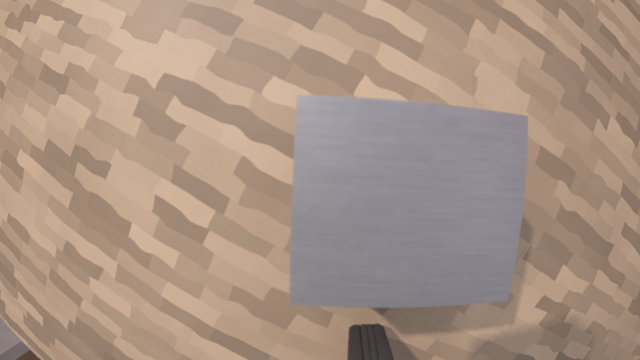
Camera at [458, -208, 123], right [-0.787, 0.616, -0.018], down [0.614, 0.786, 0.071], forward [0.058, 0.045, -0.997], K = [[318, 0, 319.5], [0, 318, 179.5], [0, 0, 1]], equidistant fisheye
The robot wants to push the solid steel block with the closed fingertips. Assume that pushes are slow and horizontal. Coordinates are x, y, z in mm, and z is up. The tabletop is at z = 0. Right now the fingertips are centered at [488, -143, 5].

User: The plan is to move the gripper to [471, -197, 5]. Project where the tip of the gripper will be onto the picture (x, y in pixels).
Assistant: [318, 203]

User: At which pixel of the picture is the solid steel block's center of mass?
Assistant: [392, 194]

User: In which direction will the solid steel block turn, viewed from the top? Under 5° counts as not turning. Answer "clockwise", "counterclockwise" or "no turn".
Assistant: clockwise

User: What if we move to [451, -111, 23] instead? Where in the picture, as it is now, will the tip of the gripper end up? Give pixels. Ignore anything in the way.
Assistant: [489, 342]
